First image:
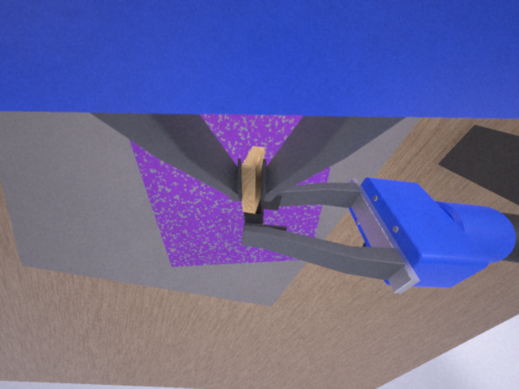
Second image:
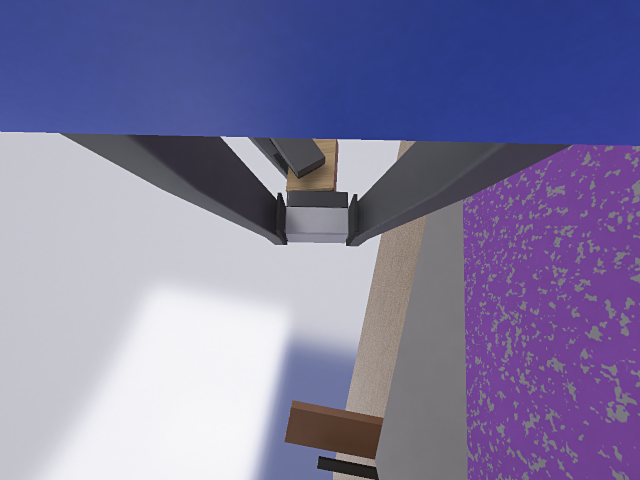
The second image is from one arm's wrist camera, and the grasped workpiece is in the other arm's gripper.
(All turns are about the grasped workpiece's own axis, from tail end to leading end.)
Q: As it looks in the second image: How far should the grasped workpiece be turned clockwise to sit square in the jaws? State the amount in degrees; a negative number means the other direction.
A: +14
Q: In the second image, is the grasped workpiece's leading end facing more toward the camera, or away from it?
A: Toward
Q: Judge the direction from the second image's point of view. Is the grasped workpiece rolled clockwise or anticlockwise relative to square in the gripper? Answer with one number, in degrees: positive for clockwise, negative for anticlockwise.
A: -14
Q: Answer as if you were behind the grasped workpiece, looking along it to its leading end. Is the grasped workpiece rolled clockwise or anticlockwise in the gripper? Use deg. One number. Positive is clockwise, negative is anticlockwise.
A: +14
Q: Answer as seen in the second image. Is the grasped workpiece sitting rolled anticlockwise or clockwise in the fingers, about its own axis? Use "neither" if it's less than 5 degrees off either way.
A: Anticlockwise
